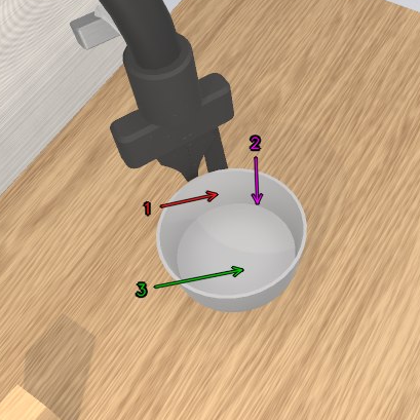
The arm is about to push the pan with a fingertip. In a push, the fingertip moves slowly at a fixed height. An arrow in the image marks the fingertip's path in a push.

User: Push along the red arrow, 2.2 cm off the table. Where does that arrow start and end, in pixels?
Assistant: From [161, 206] to [216, 194]

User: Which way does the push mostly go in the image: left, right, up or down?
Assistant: right

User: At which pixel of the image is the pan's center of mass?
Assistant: [233, 241]

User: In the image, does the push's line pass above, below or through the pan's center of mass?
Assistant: Above it

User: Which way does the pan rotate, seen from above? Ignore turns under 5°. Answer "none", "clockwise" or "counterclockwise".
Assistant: clockwise
